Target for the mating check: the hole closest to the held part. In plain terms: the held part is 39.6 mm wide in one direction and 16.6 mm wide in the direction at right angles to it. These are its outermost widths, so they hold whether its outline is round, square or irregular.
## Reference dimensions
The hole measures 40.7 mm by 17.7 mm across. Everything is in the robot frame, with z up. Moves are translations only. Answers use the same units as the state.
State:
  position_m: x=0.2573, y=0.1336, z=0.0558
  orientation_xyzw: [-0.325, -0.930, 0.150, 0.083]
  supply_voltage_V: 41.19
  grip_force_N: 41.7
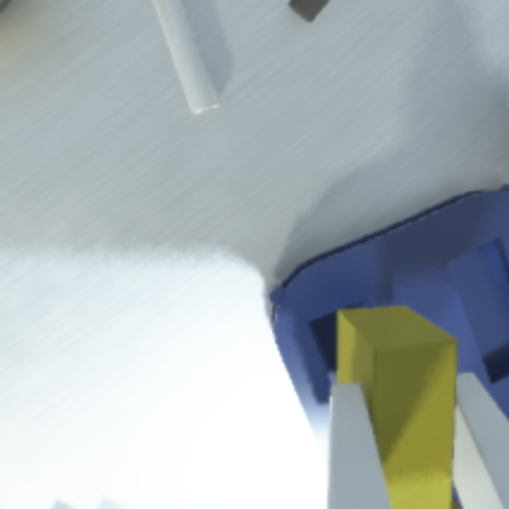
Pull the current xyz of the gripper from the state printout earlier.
x=0.2573, y=0.1336, z=0.0558
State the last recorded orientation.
[-0.325, -0.930, 0.150, 0.083]
